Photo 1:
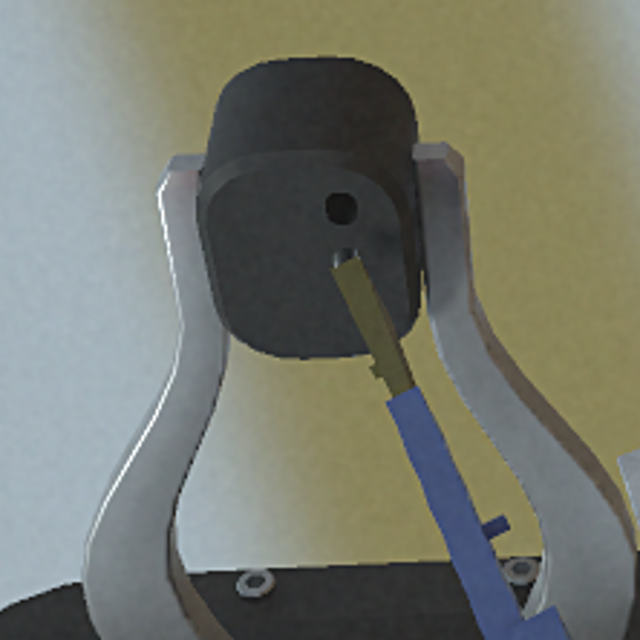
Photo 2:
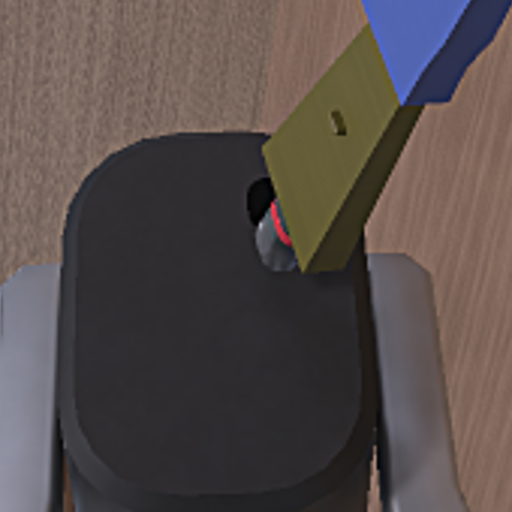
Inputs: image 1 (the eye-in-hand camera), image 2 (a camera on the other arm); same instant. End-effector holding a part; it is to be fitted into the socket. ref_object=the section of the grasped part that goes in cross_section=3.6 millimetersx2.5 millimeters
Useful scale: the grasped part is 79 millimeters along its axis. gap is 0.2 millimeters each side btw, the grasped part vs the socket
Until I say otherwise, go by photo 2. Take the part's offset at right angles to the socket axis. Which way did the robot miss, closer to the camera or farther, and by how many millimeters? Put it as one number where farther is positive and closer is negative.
-4.5 mm

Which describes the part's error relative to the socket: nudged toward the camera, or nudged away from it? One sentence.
It's nudged toward the camera.

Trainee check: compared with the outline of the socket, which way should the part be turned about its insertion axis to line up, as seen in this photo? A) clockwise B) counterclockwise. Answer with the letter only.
A

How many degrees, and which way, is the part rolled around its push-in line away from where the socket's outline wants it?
14° counterclockwise.

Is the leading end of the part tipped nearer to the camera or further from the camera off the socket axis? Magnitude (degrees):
Nearer, 3°

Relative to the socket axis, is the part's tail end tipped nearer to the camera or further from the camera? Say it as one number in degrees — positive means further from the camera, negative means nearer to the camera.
+3
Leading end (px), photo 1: (347, 261)
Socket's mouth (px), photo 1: (341, 208)
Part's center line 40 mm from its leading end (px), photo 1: (478, 566)
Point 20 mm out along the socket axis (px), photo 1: (325, 359)
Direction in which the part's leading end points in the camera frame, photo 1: [-0.35, -0.54, 0.77]
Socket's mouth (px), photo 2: (269, 203)
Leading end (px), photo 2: (275, 247)
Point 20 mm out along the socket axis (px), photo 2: (269, 36)
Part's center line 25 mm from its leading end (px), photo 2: (418, 28)
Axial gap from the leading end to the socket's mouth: 2.4 mm
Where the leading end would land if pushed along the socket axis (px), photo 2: (275, 265)
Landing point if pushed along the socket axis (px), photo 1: (348, 245)
